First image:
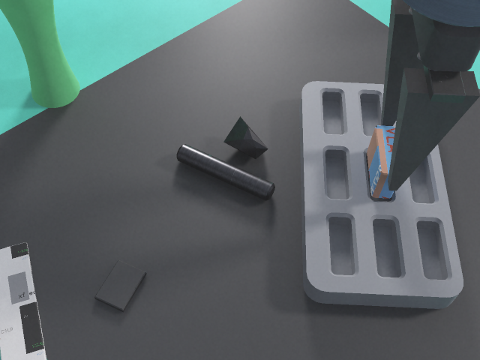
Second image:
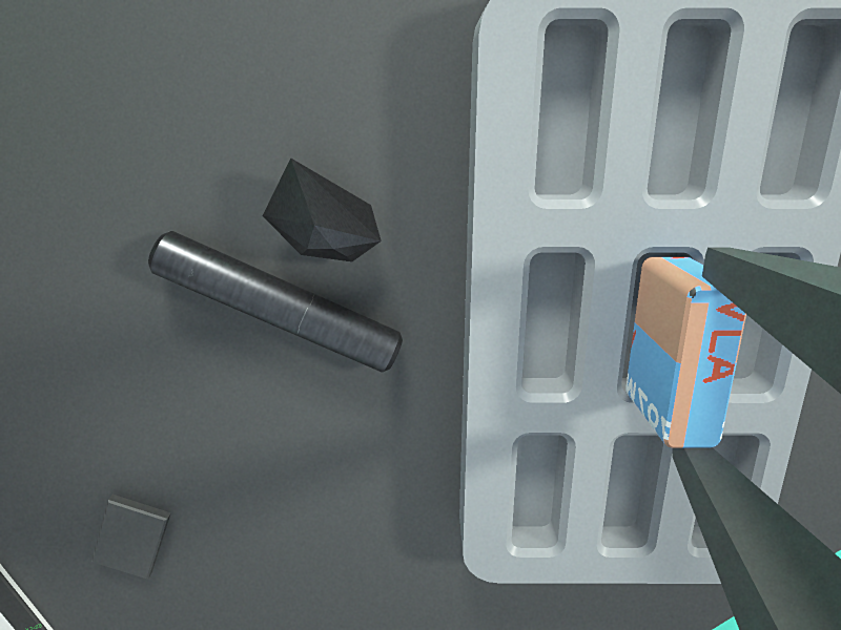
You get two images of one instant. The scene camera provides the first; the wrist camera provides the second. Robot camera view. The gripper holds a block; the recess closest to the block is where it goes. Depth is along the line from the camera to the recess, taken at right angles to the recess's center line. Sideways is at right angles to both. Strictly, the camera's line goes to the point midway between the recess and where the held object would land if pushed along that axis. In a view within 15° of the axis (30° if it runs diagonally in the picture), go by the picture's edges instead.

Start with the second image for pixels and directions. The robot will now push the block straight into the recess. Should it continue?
Yes. It's lined up and straight, so push it straight in.
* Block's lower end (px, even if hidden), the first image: [378, 173]
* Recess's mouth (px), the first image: [379, 174]
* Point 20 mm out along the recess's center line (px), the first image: [385, 156]
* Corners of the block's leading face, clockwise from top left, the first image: [367, 150], [384, 151], [390, 198], [372, 197]
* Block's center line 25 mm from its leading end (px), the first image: [387, 151]
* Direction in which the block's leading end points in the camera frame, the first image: [-0.03, 0.57, 0.82]
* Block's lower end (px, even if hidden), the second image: [657, 328]
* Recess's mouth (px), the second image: [658, 328]
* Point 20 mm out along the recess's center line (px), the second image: [691, 358]
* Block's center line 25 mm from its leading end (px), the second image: [700, 366]
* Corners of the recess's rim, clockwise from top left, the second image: [641, 254], [698, 254], [674, 396], [622, 396]
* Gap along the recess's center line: 0.2 mm
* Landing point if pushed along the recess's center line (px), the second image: [657, 328]
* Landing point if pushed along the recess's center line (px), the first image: [378, 174]
